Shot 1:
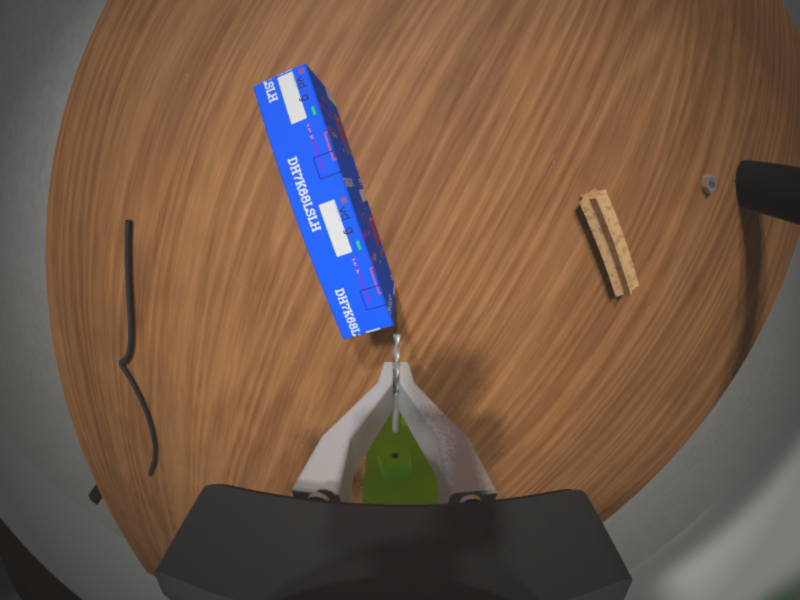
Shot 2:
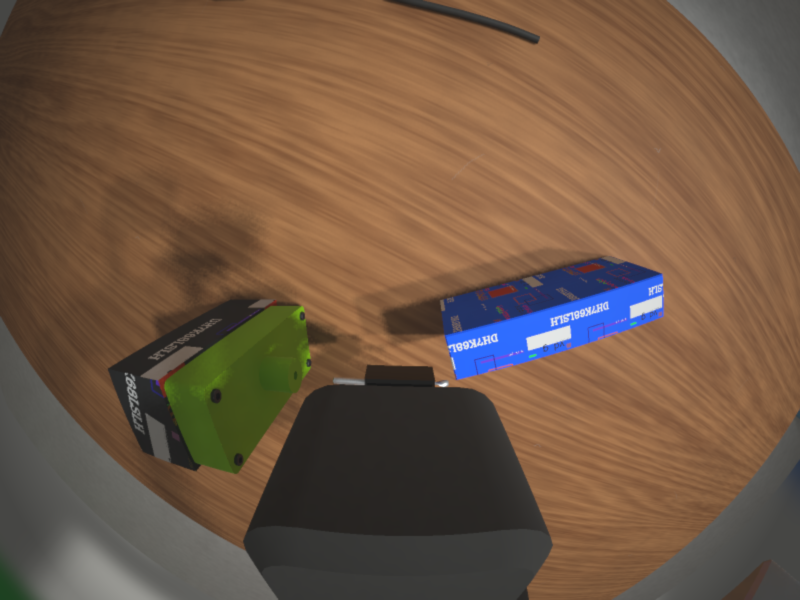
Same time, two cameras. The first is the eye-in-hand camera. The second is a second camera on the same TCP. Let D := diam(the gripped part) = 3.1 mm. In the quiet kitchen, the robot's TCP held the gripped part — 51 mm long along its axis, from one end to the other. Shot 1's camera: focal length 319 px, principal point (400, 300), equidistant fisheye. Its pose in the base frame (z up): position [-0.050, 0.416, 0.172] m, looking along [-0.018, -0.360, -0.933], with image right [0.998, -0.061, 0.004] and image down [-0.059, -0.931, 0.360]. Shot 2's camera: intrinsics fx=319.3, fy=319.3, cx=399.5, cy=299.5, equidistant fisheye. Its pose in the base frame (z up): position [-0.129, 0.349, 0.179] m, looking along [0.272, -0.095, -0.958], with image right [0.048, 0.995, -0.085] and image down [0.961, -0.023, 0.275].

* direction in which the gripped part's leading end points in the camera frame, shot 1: [-0.02, 0.96, 0.28]
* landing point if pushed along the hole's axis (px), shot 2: (295, 377)
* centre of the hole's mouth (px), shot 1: (395, 455)
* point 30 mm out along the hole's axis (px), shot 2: (358, 379)
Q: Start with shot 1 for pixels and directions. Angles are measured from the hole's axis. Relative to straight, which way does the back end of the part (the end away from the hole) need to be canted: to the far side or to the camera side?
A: Camera side
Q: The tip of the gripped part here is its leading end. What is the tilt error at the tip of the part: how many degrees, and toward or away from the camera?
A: 5° toward the camera
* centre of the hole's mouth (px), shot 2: (295, 375)
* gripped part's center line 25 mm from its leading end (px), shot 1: (396, 388)
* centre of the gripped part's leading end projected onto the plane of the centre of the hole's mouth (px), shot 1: (397, 455)
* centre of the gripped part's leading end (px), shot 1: (395, 431)
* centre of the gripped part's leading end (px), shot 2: (333, 380)
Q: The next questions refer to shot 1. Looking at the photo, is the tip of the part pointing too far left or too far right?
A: It's pointing too far left.
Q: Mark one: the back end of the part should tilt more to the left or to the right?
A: left
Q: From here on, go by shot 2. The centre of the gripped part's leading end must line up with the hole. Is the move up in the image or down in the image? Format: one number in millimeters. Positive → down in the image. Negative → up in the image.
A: -0.9
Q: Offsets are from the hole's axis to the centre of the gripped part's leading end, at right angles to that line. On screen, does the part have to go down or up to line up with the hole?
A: Up
